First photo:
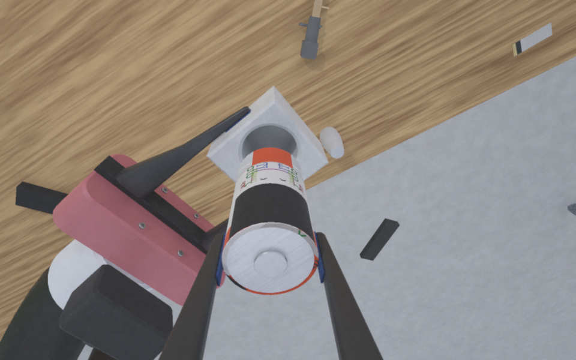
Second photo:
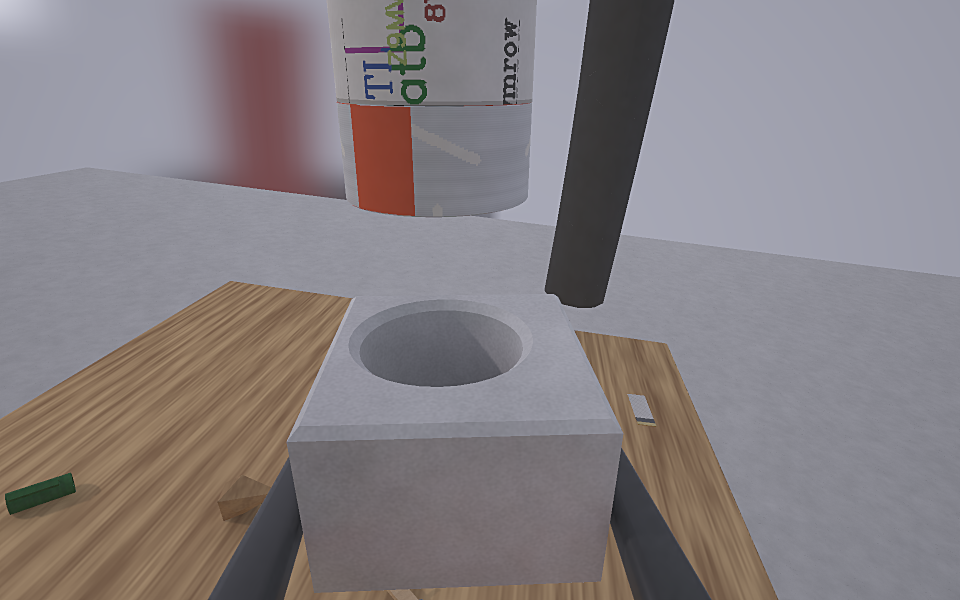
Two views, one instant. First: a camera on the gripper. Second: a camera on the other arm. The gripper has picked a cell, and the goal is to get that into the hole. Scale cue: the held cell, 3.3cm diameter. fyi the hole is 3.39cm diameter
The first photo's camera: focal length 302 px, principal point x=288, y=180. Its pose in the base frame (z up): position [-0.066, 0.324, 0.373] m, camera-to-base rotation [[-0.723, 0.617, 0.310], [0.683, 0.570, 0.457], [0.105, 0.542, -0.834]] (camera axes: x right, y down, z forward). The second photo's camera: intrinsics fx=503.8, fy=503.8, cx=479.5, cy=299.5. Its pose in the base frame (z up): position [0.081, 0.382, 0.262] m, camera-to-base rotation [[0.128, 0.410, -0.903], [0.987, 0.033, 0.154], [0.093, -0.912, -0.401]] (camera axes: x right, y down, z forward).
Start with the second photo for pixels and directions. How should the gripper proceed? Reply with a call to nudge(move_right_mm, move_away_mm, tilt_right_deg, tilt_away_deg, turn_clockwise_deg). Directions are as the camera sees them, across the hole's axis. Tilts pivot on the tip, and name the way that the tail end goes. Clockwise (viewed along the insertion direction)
nudge(0.0, 0.0, 0, 0, 0)
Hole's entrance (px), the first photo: x=270, y=153
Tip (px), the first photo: x=270, y=176
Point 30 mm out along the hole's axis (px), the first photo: x=270, y=177
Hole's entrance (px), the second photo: x=441, y=335
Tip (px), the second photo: x=438, y=196
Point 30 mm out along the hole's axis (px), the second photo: x=438, y=191
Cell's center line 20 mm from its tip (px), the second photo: x=435, y=77
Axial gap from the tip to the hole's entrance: 29.2 mm
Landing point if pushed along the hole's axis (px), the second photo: x=441, y=335
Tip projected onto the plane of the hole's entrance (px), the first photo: x=270, y=153
